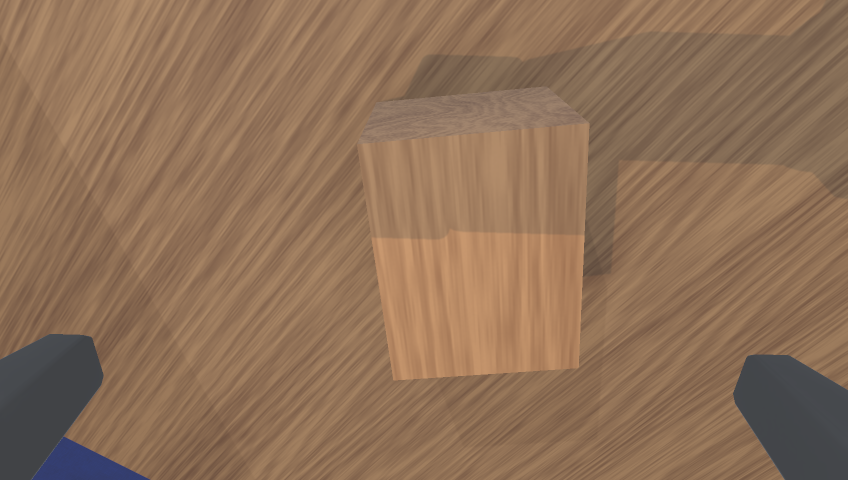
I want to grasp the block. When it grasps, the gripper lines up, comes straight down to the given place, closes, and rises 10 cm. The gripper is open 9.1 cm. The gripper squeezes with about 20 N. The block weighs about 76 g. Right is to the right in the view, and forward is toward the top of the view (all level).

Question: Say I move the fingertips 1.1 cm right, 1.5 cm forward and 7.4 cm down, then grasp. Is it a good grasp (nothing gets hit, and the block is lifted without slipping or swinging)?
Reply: Yes.

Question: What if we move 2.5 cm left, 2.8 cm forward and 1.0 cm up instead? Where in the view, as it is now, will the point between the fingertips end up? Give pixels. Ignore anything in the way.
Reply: (173, 208)

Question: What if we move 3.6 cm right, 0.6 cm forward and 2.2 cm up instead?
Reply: (778, 468)

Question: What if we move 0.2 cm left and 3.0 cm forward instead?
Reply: (398, 163)

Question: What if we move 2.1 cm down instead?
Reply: (421, 289)

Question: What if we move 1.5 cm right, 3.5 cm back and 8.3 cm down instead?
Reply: (473, 280)
